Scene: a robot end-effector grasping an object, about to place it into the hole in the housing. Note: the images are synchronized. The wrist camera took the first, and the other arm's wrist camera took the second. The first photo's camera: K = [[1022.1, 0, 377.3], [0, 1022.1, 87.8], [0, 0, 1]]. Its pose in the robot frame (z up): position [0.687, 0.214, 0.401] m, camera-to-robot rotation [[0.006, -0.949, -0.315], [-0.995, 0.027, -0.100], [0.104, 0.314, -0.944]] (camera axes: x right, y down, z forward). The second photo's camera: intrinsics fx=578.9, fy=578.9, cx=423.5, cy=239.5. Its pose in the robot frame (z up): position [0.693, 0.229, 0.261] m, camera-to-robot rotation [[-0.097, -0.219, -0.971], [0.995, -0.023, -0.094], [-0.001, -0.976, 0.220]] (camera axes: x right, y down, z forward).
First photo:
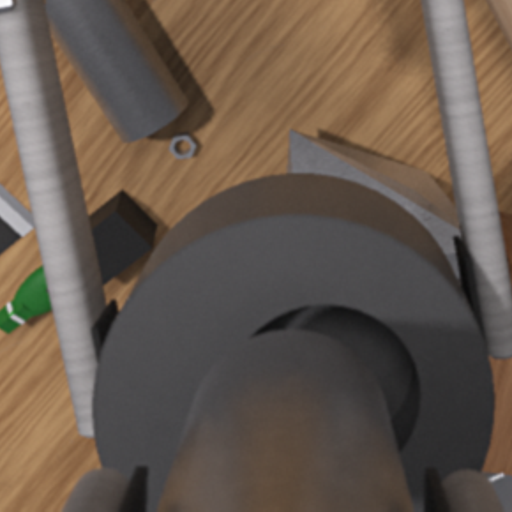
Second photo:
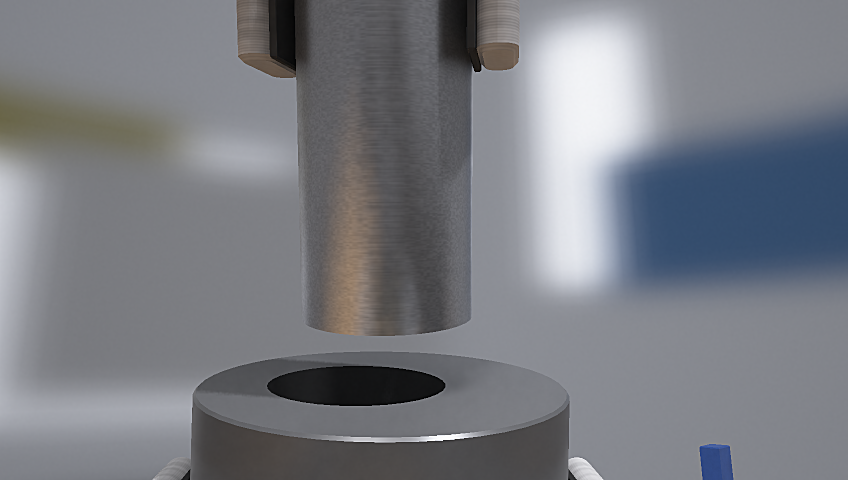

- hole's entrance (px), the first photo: [324, 398]
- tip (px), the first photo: [289, 428]
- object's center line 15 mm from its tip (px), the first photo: [288, 467]
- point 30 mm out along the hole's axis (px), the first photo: [325, 494]
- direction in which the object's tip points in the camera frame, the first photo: [-0.07, -0.01, 1.00]
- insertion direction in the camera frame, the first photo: [-0.06, -0.13, 0.99]
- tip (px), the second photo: [387, 315]
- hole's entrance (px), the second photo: [357, 382]
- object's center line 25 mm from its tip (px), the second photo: [386, 173]
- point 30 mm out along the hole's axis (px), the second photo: [362, 216]
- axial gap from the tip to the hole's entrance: 12 mm
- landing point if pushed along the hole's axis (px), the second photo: [385, 385]
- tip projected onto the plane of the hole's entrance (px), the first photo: [291, 393]
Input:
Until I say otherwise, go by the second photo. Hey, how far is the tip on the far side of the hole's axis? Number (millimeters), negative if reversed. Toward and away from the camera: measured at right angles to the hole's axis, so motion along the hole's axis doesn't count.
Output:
-2
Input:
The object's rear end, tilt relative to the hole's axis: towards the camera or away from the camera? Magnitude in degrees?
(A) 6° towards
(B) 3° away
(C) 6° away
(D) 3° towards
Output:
A
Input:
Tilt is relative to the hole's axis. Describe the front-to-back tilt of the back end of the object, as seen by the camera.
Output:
Leaning toward the camera
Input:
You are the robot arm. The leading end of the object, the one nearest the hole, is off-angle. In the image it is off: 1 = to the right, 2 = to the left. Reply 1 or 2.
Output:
1
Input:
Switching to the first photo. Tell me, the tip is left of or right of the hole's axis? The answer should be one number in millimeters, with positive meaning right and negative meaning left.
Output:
-5
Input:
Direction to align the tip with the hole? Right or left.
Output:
right
